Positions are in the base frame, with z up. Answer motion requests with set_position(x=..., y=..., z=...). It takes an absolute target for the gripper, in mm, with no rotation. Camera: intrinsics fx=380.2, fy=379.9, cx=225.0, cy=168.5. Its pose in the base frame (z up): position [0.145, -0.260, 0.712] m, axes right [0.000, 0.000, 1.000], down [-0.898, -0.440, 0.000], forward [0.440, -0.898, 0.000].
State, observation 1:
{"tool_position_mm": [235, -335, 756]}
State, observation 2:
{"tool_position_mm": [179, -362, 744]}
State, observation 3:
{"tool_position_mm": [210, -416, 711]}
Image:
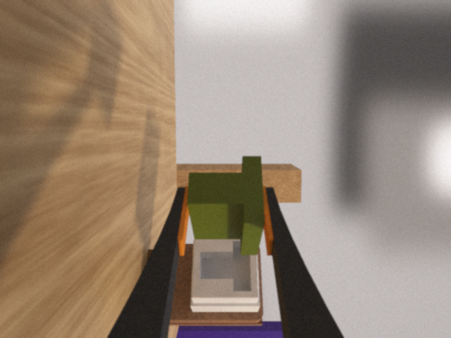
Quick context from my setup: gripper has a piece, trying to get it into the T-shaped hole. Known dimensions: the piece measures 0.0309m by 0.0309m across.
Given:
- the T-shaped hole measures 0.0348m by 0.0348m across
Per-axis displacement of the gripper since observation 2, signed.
[31, -54, -33]
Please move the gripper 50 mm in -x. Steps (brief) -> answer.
Now at [210, -416, 711]
Move by [-50, 0, 0]
x: 210 - 50 = 160
y: -416 + 0 = -416
z: 711 + 0 = 711
Answer: set_position(x=160, y=-416, z=711)
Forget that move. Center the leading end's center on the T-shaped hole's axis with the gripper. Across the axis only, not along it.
set_position(x=212, y=-416, z=711)
